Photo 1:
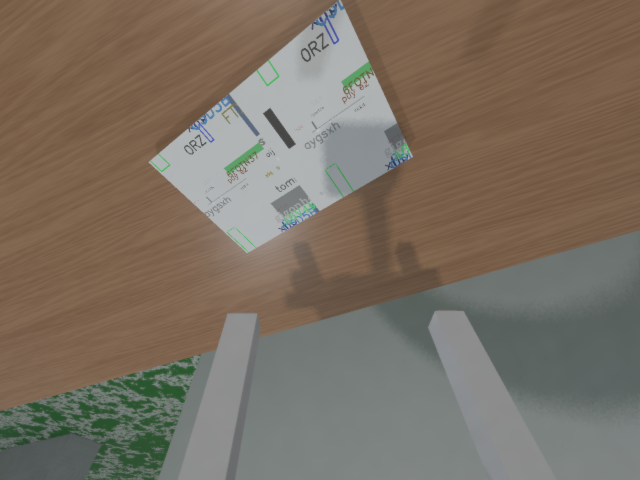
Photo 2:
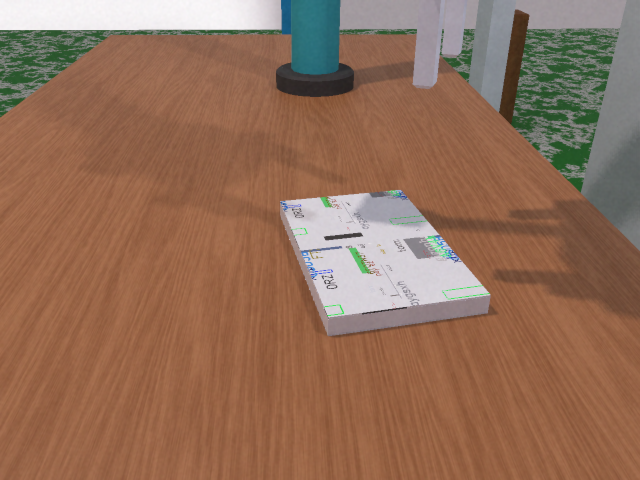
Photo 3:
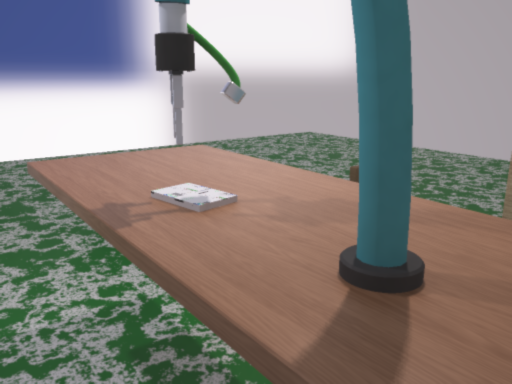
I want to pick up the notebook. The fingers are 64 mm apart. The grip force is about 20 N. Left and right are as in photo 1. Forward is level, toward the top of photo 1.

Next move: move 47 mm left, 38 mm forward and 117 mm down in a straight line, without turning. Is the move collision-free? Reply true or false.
false
